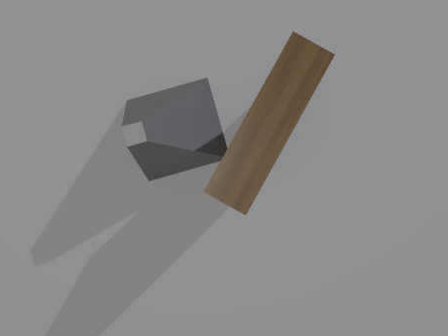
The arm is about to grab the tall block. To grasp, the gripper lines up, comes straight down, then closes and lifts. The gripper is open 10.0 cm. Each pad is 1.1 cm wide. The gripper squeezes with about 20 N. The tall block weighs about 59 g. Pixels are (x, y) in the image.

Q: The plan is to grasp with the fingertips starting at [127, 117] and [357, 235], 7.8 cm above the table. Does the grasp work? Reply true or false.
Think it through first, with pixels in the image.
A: Way in: clear.
The fingers overlap it by 2.1 cm from their tips.
Width at the pads: 1.6 cm
Once gripped, the pads press on it head-on.
Weight: about 59 g
Center of mass: [274, 121], 2.4 cm horizontally from the middle of where it's gripped
The pads can hold that.
Answer: true
